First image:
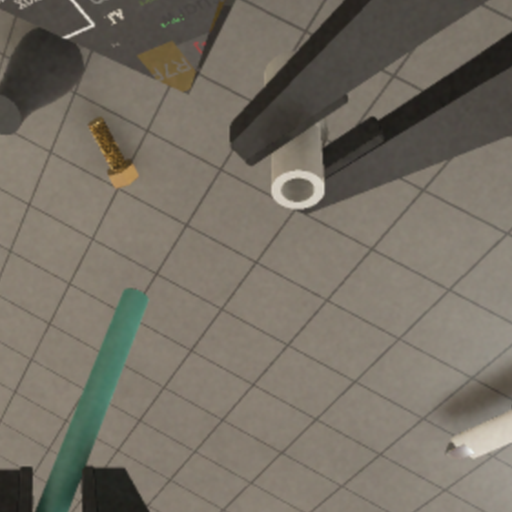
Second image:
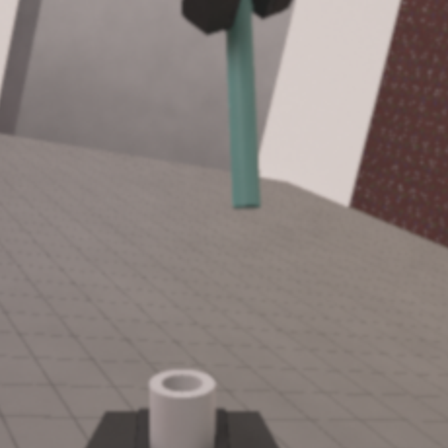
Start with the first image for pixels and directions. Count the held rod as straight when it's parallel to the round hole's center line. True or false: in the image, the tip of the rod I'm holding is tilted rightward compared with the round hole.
True
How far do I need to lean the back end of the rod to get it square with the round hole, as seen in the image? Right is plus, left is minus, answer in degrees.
13.2°
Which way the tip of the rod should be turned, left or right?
It should be turned to the left.
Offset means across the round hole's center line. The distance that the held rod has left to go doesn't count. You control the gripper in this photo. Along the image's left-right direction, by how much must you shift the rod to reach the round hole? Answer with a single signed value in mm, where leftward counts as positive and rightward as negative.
-28 mm
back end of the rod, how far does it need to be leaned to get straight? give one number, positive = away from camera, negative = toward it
-14.7°
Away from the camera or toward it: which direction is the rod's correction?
Toward the camera.
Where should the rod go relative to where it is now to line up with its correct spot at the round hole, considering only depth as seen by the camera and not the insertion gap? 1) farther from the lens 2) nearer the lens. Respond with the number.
2
